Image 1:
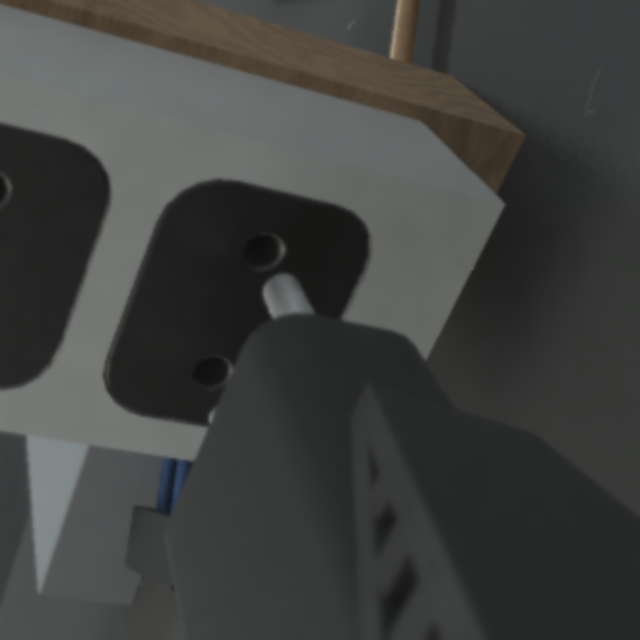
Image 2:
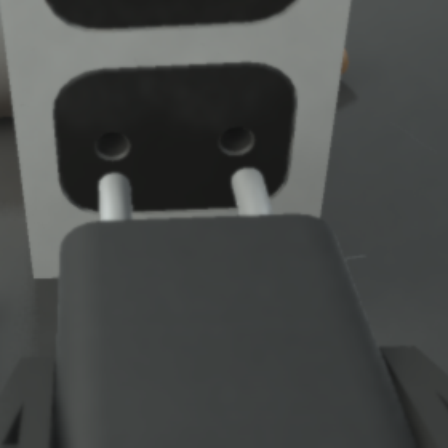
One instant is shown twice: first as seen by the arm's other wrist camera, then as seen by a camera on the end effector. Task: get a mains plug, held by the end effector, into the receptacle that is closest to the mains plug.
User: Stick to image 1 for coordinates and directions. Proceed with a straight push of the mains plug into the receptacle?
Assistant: Yes. It's lined up and straight, so guide it straight in.
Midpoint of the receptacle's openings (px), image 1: (237, 314)
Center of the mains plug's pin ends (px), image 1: (252, 352)
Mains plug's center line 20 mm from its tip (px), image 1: (297, 473)
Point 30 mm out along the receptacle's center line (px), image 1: (303, 487)
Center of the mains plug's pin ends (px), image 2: (180, 180)
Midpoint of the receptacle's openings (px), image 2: (174, 143)
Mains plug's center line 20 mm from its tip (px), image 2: (198, 292)
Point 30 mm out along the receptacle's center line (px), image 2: (201, 306)
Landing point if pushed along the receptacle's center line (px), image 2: (174, 144)
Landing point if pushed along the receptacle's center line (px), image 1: (237, 314)
